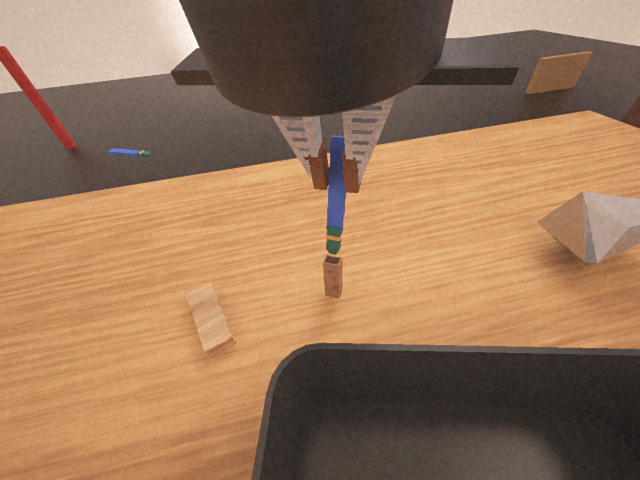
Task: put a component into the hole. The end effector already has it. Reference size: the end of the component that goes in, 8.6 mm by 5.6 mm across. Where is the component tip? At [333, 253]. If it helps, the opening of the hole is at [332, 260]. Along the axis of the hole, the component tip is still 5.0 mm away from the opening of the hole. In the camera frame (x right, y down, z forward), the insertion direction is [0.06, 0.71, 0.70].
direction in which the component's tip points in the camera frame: [-0.03, 0.87, 0.50]
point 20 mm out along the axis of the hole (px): [331, 238]
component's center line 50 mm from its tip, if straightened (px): [330, 189]
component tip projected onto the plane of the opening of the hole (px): [333, 258]
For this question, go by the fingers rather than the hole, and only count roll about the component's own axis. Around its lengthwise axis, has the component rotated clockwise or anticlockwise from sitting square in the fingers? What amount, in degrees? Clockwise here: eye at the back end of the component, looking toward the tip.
clockwise, 1.1 degrees
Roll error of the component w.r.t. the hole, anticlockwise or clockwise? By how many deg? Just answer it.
clockwise, 0.6 degrees
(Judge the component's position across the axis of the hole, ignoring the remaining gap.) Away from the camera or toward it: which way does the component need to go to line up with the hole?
toward
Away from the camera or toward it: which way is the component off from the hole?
away
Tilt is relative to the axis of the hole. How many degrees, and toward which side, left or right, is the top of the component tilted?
5.2 degrees, right
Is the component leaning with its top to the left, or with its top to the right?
Top to the right
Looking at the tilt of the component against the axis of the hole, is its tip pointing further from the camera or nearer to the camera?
nearer
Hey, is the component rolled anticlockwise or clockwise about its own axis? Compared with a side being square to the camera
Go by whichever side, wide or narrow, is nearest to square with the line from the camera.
clockwise
